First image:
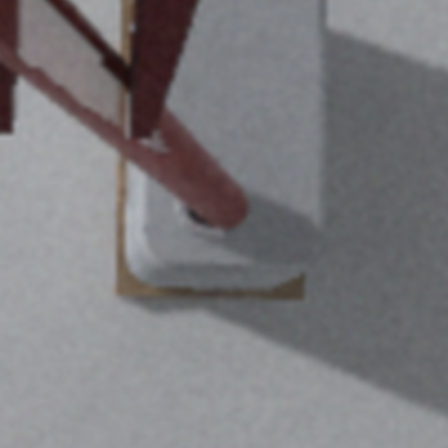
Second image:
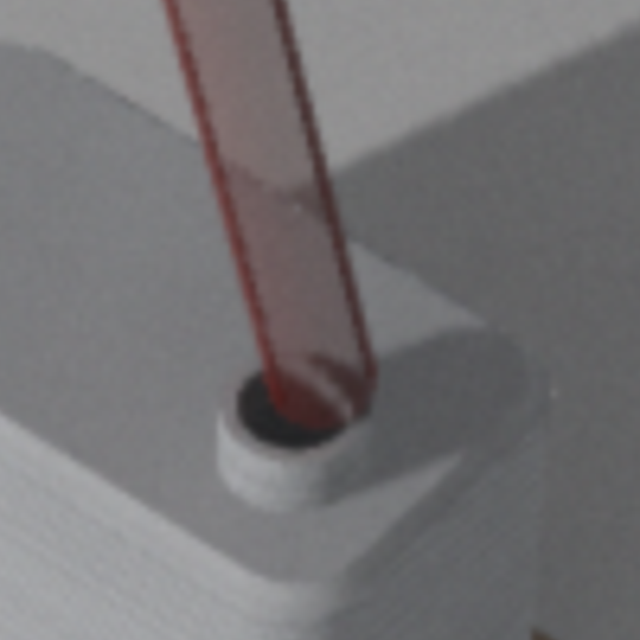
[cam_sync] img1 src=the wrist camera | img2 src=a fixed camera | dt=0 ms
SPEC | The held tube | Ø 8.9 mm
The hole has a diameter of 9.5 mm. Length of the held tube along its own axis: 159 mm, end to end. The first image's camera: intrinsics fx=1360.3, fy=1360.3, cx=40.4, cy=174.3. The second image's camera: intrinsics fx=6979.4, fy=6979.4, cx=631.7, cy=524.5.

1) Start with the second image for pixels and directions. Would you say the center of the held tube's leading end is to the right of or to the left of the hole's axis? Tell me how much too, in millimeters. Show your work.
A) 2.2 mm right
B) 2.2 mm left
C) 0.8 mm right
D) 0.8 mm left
Tip at [323, 380], hole at [294, 406]
Gap along the axis ≈ 1.3 mm
Pushed straight in, it lands at [323, 391]
Its miss has a component of 28.0 px right
Scale that way ≈ 12.45 px/mm
Offset = 28.0 / 12.45 = 2.2 mm
Final answer: A

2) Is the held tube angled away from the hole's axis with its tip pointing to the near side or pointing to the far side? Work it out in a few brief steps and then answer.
If it were straight, the held tube would be seen about 42° from end-on
It's seen about 30° from end-on
Its back end leans 42 - 30 = 12° to the near side, so its tip points to the far side
Final answer: far side

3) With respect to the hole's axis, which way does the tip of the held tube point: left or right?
right

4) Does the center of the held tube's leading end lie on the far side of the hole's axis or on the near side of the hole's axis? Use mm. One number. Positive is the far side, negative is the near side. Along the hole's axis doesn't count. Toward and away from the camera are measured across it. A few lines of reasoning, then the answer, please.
Tip at [323, 380], hole at [294, 406]
Gap along the axis ≈ 1.3 mm
Pushed straight in, it lands at [323, 391]
Its miss has a component of 16.0 px to the far side
Scale that way ≈ 9.34 px/mm
Offset = 16.0 / 9.34 = 1.7 mm
Final answer: 1.7

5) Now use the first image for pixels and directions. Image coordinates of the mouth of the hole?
[210, 202]

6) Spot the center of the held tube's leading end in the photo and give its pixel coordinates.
[225, 205]

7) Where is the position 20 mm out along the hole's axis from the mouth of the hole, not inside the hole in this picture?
[222, 186]

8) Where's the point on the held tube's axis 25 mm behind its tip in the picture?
[204, 186]

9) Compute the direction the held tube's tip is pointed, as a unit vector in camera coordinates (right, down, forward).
[0.27, 0.15, 0.95]

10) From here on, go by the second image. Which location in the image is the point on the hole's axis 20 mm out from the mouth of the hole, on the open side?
[301, 237]

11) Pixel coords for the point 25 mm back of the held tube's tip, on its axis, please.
[282, 221]

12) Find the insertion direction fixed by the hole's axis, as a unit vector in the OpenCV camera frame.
[-0.06, 0.65, 0.76]

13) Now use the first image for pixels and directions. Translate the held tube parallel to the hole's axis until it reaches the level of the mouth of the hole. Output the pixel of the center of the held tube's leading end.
[224, 206]
